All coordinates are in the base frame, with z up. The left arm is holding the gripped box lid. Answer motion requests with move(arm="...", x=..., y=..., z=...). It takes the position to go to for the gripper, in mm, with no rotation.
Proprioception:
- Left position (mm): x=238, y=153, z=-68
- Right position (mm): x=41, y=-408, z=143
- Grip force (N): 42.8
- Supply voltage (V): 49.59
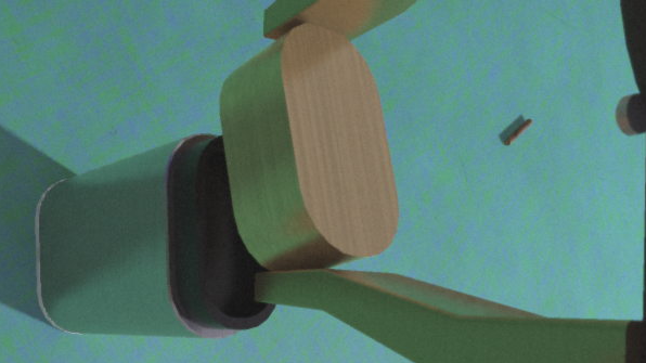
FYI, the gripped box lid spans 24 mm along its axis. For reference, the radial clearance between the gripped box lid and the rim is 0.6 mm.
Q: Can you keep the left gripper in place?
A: move(arm="left", x=238, y=153, z=-68)
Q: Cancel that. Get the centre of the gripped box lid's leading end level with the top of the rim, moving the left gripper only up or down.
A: move(arm="left", x=238, y=153, z=-79)
